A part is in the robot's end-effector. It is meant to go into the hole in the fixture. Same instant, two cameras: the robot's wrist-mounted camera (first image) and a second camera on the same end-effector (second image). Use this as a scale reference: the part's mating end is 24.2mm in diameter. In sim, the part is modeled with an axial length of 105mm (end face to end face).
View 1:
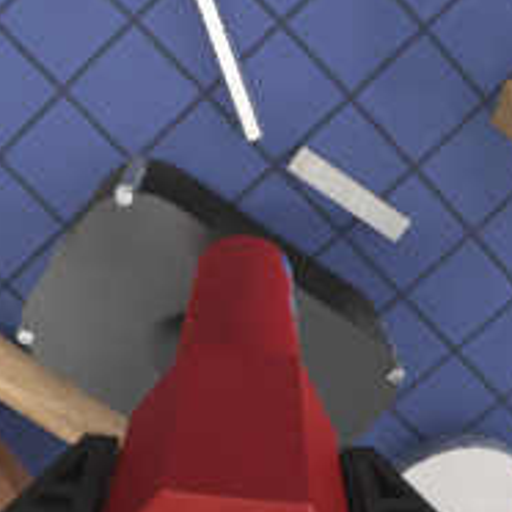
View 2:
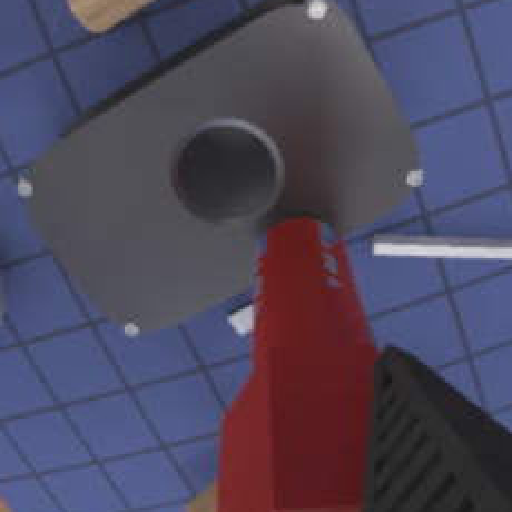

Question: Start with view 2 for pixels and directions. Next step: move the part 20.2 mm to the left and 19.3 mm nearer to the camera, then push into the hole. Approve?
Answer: No. Tilt the part's back end 2° further from the camera, pivoting on its leading end. Then make that move, and slide it straight in.
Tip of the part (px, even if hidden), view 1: [243, 277]
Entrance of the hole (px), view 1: [198, 353]
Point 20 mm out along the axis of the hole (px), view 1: [195, 392]
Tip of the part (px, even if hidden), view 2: [300, 258]
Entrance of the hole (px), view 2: [226, 173]
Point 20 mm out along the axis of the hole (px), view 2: [220, 204]
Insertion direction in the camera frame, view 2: [-0.04, -0.30, 0.95]
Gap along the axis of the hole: 6.5 mm
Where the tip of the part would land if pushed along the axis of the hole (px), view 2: [299, 247]
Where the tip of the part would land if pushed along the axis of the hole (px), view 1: [242, 267]
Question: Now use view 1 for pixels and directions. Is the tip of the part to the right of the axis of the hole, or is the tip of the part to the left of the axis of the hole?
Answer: Right
